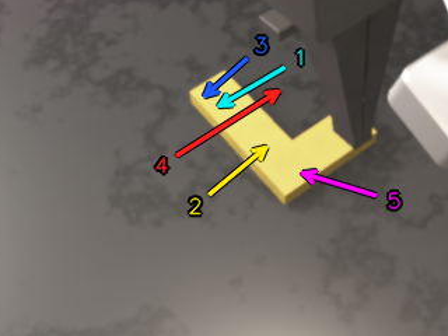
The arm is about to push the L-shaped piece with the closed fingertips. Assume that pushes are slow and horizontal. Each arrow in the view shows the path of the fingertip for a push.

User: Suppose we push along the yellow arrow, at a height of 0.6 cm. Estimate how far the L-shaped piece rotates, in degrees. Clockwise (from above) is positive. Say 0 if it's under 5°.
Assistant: 0
